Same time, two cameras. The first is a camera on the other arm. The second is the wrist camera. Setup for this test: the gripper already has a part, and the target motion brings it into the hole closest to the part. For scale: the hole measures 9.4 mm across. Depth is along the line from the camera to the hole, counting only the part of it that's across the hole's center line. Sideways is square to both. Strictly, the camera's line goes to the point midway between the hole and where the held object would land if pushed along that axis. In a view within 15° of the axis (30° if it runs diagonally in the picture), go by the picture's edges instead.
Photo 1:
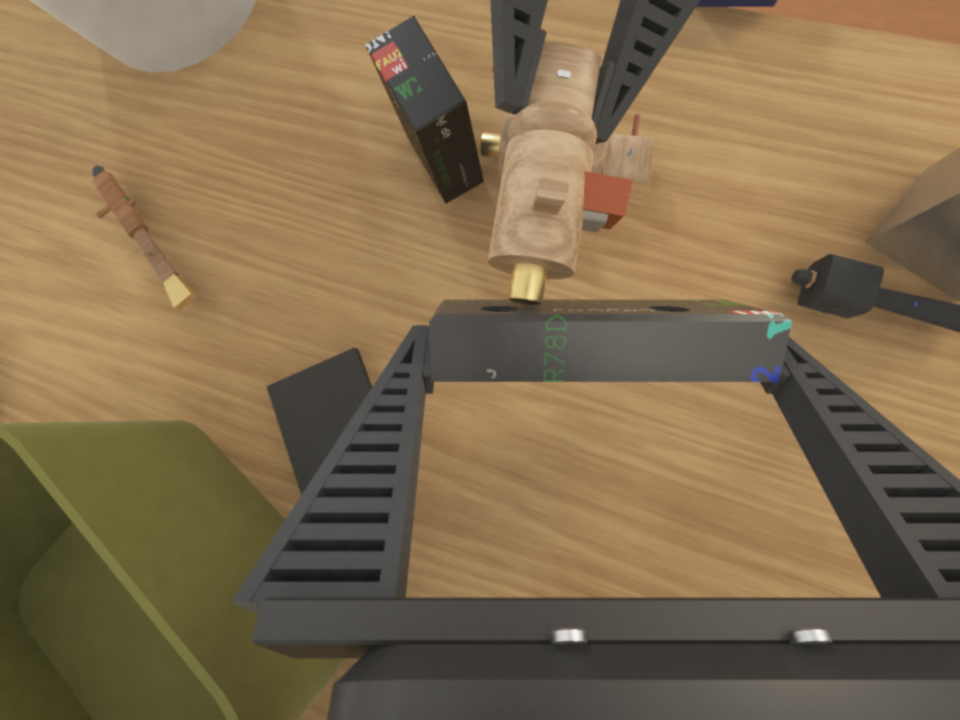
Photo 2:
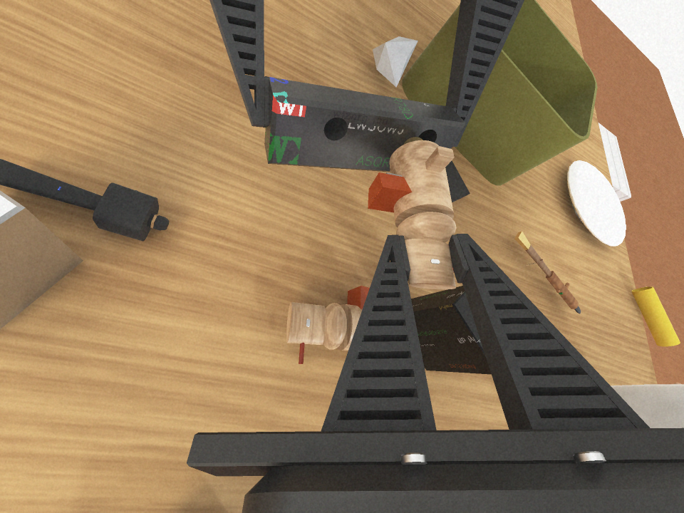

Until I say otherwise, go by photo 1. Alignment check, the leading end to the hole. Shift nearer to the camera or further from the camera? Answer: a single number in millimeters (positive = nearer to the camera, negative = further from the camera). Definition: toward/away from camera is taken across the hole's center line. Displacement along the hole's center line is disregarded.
+2.3

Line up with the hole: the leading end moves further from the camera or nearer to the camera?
Nearer

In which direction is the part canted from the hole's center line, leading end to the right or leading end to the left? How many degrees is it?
Left, 8°

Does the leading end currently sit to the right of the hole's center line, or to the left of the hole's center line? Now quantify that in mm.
Right, 6.2 mm

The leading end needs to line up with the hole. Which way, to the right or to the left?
Left

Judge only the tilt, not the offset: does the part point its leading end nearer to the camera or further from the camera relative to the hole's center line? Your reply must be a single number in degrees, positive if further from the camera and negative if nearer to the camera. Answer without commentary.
-18
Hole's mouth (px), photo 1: x=499, y=308
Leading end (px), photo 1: x=525, y=301
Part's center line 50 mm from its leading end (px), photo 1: x=557, y=105
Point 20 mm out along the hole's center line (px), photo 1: x=500, y=223
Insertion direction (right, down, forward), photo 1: [0.00, 0.96, 0.28]
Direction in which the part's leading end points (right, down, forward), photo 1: [-0.16, 0.99, -0.02]
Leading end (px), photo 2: x=413, y=144
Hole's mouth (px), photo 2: x=426, y=139
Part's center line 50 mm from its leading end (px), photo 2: x=428, y=250
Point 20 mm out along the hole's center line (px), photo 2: x=447, y=167
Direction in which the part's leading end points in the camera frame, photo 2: [-0.01, -0.92, 0.40]
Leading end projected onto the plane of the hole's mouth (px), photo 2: x=412, y=142
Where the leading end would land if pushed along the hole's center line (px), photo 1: x=524, y=307
